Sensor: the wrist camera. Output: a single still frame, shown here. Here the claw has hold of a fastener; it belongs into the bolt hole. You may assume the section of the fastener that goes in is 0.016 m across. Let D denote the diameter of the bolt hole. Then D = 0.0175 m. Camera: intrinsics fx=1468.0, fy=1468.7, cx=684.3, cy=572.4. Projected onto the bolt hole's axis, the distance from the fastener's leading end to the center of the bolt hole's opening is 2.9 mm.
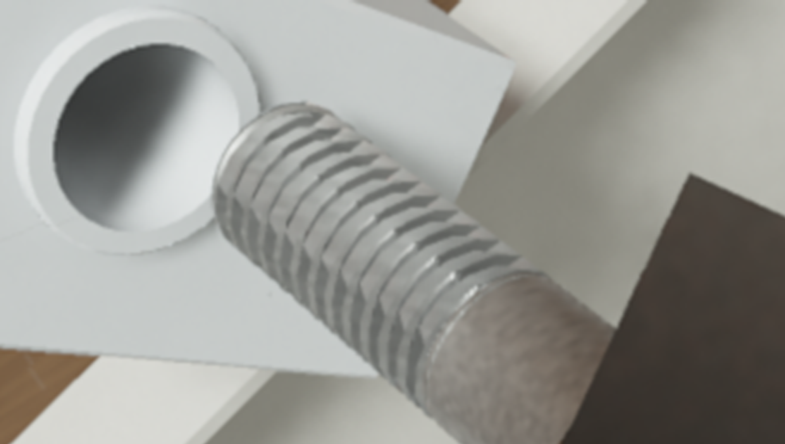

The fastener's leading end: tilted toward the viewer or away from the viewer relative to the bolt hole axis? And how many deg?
0.0°

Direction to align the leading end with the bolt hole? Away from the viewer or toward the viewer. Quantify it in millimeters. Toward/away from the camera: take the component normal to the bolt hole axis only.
11.4 mm toward

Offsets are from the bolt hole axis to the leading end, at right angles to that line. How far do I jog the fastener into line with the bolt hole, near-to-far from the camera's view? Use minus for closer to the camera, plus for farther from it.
-11.4 mm

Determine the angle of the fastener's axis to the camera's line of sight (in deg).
43.6

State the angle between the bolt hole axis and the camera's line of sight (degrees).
39.4

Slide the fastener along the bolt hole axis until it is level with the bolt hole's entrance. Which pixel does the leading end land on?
(264, 164)
